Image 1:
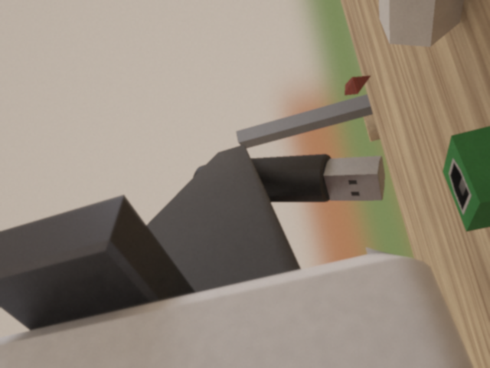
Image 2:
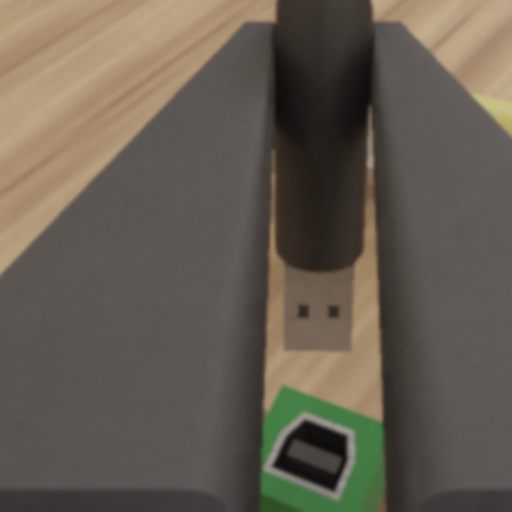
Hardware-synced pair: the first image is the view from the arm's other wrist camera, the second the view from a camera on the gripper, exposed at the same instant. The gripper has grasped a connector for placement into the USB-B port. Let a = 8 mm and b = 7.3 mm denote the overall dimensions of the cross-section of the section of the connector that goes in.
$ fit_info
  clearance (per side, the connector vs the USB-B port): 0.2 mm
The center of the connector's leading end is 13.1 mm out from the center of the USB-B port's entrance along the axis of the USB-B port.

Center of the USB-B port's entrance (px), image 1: [458, 185]
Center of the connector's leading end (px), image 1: [382, 176]
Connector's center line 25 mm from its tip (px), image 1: [277, 179]
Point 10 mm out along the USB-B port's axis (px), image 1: [407, 197]
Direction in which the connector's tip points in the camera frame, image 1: [0.89, -0.02, -0.45]
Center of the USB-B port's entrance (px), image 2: [314, 452]
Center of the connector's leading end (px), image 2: [317, 334]
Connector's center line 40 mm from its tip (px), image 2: [324, 17]
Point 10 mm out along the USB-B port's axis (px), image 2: [316, 407]
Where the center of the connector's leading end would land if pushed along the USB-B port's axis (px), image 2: [315, 395]
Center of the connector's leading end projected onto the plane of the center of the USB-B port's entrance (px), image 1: [444, 161]

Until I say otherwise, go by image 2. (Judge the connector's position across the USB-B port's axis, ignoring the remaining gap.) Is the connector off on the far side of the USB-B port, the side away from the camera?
Yes

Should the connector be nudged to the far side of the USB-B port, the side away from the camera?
No

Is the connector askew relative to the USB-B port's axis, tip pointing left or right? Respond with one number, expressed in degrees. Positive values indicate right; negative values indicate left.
+0.8

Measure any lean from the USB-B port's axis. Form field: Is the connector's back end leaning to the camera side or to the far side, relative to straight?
The back end leans 18.5° to the far side.

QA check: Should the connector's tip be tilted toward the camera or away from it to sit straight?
The tip should be tilted 18.5° away from the camera.

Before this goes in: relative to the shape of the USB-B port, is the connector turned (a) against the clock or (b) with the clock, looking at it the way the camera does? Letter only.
a

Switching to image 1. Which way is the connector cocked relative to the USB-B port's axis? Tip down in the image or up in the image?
Down
